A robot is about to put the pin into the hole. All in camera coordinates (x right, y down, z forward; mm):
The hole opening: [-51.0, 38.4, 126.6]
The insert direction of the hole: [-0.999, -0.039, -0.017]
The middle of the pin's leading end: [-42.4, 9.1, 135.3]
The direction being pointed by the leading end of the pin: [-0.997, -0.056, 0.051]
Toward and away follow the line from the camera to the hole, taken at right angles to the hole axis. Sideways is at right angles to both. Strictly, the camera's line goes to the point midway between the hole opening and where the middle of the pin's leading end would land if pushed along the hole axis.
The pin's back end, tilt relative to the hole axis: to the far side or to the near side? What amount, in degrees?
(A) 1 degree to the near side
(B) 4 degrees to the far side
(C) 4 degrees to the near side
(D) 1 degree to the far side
C
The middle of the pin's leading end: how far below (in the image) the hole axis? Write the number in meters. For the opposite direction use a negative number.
-0.0307
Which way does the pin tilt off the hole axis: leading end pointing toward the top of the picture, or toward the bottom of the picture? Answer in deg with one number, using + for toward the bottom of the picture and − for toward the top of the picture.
-2
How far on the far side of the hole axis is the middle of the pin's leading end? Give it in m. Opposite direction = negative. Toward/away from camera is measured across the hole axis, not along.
0.0028
